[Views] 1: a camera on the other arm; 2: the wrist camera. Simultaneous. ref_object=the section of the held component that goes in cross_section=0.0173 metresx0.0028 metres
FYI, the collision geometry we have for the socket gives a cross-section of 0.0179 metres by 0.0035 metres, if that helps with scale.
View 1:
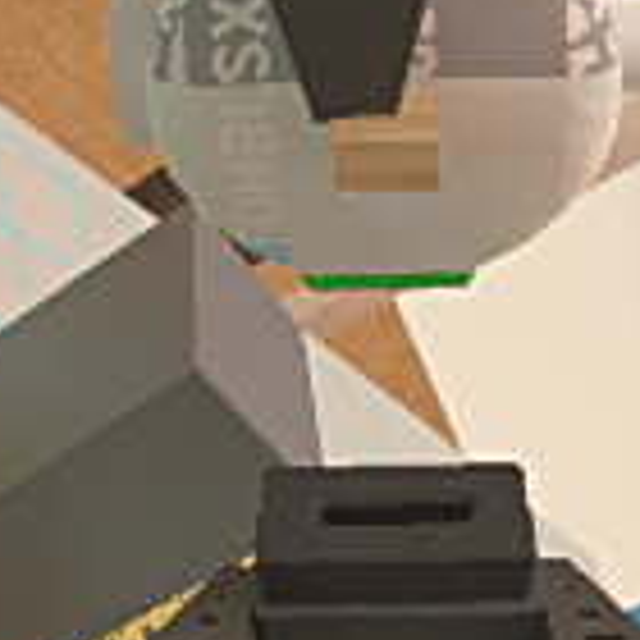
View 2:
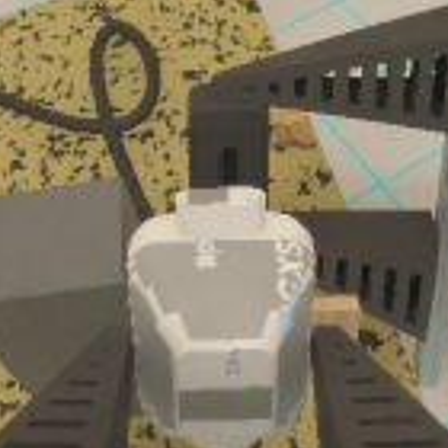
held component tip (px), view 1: (389, 282)
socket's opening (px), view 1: (394, 508)
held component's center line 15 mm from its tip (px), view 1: (385, 150)
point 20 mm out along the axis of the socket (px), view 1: (391, 366)
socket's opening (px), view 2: (229, 186)
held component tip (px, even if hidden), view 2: (217, 249)
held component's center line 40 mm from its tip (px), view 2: (224, 373)
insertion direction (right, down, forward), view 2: [0.01, -0.61, 0.79]
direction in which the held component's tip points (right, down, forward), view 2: [0.00, -0.61, 0.79]
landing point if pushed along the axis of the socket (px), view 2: (216, 186)
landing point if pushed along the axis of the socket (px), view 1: (394, 490)

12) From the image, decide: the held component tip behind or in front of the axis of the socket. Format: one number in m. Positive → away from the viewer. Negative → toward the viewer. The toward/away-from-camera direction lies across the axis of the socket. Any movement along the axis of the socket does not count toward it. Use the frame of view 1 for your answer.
+0.003

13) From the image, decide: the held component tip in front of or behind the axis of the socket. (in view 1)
behind

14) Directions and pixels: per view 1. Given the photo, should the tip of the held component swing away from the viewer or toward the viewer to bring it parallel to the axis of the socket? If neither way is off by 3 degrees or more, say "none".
none

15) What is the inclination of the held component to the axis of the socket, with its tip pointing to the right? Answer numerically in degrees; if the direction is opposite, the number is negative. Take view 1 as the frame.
0

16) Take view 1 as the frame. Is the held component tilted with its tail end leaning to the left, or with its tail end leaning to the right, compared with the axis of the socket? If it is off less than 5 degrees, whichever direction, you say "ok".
ok
